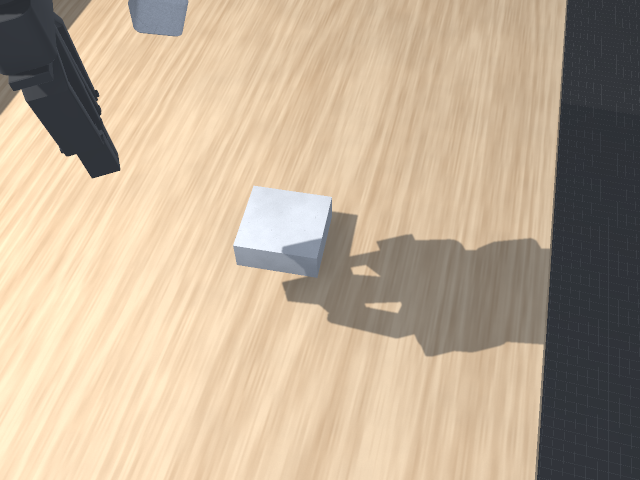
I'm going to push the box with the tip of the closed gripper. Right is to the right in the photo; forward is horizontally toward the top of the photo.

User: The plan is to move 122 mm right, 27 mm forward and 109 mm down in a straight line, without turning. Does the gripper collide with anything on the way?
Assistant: No.
